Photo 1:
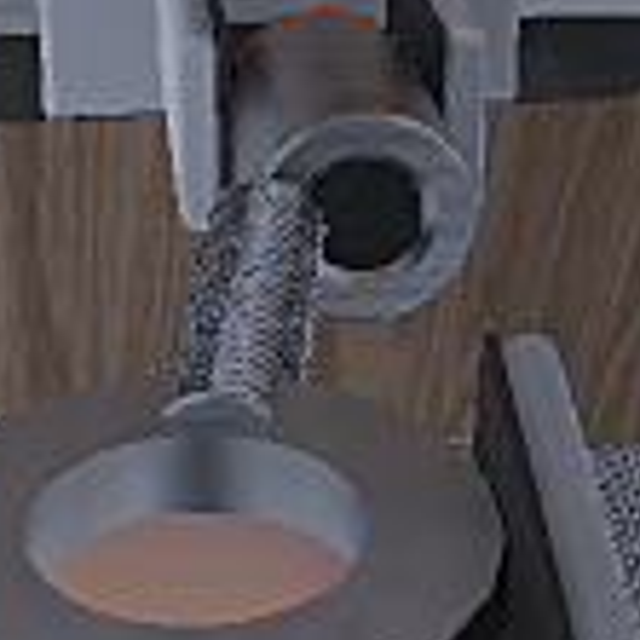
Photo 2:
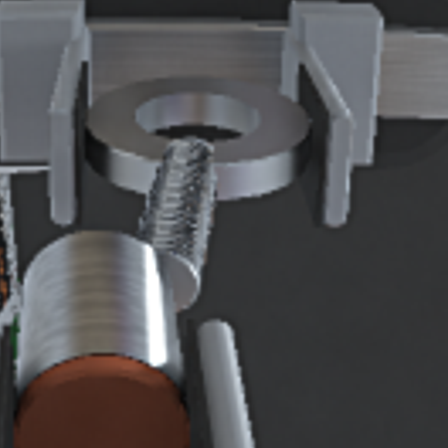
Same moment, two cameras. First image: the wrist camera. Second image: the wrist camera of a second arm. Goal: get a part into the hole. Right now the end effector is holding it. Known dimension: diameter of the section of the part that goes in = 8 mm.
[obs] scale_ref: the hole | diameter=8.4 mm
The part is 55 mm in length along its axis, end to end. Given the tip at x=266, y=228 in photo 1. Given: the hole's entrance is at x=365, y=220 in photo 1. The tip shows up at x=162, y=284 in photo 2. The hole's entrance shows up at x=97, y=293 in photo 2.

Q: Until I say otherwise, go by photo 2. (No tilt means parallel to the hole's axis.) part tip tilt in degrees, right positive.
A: -11
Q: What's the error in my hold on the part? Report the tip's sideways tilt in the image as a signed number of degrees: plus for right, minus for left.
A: -11°
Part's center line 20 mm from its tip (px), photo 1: x=236, y=373
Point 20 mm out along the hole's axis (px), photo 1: x=414, y=359
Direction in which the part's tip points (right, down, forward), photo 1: [0.09, -0.56, 0.82]
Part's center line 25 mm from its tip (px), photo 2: x=186, y=179
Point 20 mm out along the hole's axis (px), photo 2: x=94, y=203
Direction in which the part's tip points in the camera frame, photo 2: [-0.15, 0.63, -0.76]
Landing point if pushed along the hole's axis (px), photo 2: x=163, y=289
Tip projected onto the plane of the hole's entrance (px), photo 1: x=265, y=222
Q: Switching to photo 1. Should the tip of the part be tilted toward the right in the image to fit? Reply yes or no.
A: no
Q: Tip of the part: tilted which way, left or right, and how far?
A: 10° to the right
